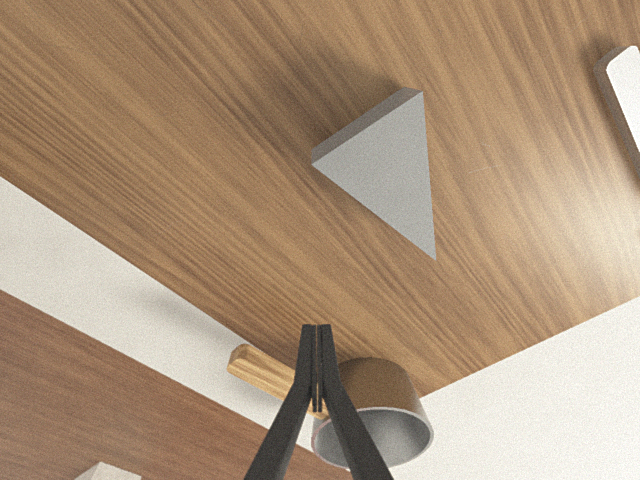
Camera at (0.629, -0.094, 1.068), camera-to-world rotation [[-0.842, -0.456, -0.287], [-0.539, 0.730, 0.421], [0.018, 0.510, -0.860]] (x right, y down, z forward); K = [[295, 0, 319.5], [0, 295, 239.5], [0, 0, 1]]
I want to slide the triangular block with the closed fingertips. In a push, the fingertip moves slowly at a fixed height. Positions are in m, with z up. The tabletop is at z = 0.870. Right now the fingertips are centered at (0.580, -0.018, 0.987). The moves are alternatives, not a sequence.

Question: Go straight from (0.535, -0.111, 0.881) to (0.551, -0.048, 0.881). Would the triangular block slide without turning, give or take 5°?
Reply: No

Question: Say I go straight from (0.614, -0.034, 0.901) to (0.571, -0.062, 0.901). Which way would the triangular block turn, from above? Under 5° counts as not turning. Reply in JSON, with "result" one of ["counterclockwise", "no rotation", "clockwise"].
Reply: {"result": "clockwise"}

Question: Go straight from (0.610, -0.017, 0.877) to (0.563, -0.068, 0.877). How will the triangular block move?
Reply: It slides, and turns clockwise by about 15° (seen from above).
